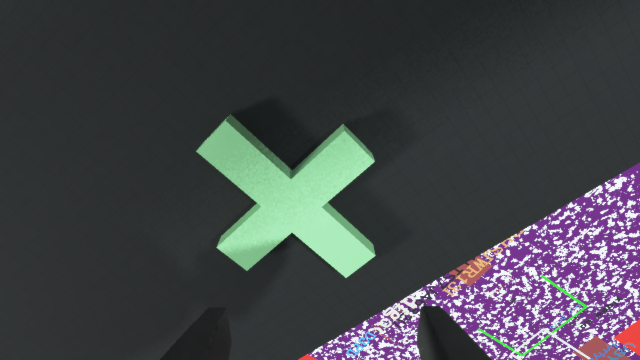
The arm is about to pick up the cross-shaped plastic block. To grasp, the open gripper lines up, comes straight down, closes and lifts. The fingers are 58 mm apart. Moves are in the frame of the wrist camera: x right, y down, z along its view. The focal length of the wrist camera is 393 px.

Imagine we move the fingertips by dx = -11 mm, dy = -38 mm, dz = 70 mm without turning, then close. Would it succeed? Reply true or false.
false
